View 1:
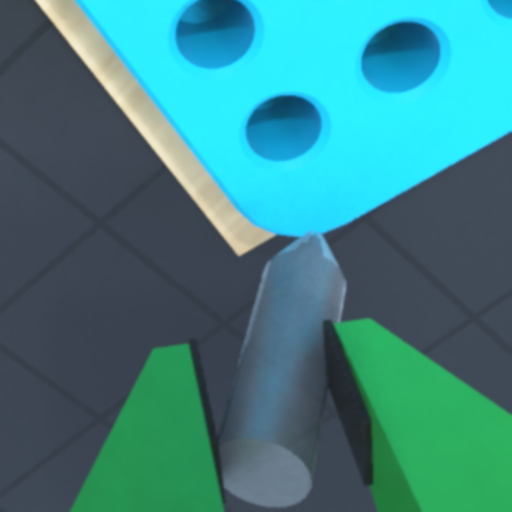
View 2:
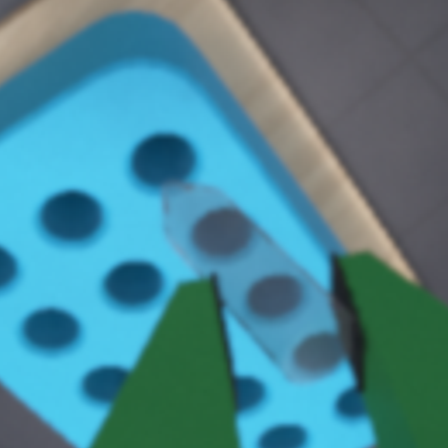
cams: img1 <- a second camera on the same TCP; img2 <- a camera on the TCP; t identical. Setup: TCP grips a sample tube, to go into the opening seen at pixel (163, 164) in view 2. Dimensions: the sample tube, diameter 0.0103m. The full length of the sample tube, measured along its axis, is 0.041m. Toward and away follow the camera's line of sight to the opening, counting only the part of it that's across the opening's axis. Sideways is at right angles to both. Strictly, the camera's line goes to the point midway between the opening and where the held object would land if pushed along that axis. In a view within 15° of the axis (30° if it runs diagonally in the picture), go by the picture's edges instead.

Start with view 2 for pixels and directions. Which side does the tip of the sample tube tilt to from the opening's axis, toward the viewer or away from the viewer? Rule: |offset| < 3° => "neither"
neither
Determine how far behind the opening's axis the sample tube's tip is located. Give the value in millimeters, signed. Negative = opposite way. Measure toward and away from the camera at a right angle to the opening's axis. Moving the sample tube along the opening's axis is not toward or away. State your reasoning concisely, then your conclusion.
View 2: tip at x=169, y=188, opening at x=163, y=164
View 1: tip at x=313, y=238, opening at x=285, y=132
Let g be the gap along the axis, d the offset away from view 2's camera, and s the offset to the right in view 2
s ≈ 0.2 mm
In view 2 it looks 3.6 mm out along the axis: 0.55 g + 0.83 d = 3.6
In view 1 it looks 14.5 mm out along the axis: 0.52 g - 0.82 d - 0.25 s = 14.5
Solving: g = 17.0 mm, d = -6.9 mm
=> -6.9
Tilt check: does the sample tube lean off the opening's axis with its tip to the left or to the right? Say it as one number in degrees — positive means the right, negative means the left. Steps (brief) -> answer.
Tip at x=169, y=188
30 mm back along its center line: x=274, y=300
If it were straight, that would be at x=190, y=329
The difference has a component of 88.3 px to the right
At about 8.27 px/mm, that's 88.3 / 8.27 = 10.7 mm
Its tail end leans asin(10.7 / 30) = 21° that way, so its tip points to the left
=> -21
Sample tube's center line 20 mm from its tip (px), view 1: x=290, y=339
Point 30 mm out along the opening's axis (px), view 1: x=338, y=250
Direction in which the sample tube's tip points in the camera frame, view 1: [0.35, -0.54, 0.77]
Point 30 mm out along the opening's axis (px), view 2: x=181, y=282
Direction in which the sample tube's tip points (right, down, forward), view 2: [-0.35, -0.38, 0.86]
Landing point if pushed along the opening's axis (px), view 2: x=159, y=128
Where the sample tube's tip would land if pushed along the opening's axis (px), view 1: x=286, y=173
